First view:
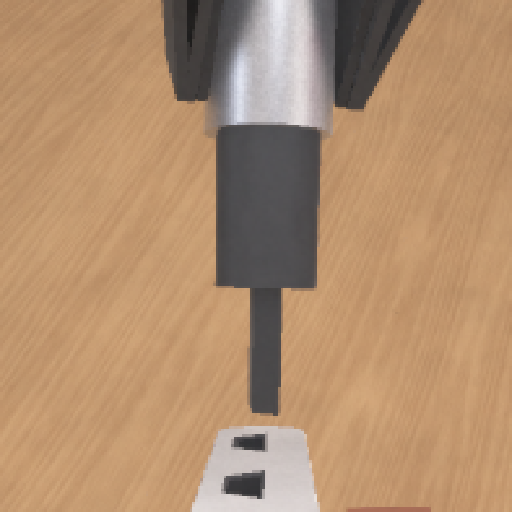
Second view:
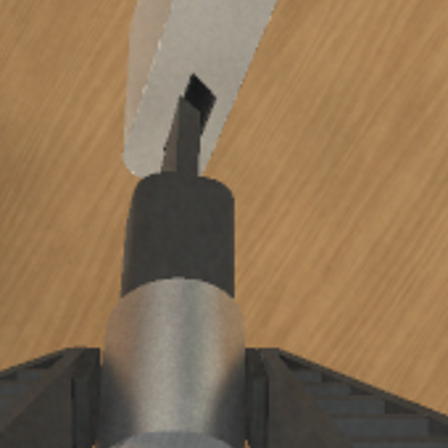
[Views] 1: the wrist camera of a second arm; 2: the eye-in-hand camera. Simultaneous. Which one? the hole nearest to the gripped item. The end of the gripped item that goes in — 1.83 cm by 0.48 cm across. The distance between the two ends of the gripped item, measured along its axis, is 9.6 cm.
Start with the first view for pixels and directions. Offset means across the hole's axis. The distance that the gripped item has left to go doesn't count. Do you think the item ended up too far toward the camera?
Yes

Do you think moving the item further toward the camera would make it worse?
Yes

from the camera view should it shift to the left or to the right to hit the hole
to the left

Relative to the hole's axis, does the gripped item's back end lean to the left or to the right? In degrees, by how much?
1° right

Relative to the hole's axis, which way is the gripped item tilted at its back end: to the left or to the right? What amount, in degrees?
1° right
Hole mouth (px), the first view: [249, 442]
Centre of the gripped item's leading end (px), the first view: [262, 409]
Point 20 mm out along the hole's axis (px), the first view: [248, 335]
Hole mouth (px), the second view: [192, 117]
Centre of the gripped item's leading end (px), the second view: [182, 131]
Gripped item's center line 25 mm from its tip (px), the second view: [178, 227]
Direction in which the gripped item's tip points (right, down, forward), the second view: [0.02, -0.79, 0.61]
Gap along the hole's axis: 6.5 mm
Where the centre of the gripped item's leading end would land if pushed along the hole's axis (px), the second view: [182, 108]
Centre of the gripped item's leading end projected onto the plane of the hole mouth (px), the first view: [262, 443]

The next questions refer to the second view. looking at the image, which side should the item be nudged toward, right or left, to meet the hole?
right

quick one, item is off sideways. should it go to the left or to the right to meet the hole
to the right
